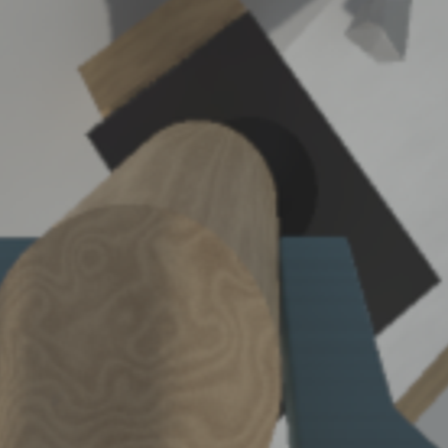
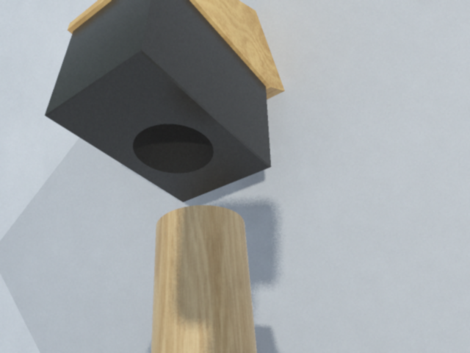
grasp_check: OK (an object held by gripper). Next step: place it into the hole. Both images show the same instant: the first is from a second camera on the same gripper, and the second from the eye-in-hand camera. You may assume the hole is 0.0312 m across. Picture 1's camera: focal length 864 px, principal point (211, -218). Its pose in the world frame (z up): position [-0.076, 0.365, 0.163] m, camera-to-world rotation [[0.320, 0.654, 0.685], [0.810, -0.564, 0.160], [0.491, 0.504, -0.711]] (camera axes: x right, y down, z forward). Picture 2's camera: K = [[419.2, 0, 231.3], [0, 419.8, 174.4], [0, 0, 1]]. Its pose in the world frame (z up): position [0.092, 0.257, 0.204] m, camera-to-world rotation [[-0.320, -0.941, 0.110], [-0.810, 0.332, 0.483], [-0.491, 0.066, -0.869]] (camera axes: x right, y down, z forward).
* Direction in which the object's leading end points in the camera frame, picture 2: [-0.07, -0.82, 0.56]

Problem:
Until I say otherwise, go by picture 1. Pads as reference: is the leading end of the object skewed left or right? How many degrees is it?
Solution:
Right, 4 deg
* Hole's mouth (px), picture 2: (173, 150)
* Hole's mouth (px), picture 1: (250, 188)
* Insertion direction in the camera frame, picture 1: [0.00, 0.27, 0.96]
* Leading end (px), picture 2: (200, 227)
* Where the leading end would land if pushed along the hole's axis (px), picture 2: (204, 154)

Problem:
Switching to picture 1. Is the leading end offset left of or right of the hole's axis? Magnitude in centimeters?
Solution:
Left, 1.18 cm

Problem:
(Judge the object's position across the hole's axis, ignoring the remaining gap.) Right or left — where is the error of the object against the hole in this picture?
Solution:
Left
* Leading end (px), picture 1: (197, 204)
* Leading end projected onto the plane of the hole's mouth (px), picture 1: (199, 177)

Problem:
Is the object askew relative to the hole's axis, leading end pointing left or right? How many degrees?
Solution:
Right, 4 deg

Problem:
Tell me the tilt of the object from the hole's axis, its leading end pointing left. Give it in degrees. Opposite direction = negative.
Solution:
-4
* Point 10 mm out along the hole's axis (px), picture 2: (171, 171)
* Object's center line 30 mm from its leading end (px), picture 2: (203, 314)

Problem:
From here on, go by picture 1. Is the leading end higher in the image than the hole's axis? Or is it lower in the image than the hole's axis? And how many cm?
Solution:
Higher, 0.23 cm

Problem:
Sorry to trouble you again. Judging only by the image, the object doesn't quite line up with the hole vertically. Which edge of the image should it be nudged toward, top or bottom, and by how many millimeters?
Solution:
Bottom, 2.3 mm
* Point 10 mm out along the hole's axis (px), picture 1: (252, 196)

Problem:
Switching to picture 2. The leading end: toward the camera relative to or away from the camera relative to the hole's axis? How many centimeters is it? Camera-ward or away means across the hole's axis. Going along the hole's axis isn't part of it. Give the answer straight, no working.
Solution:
Away, 0.08 cm
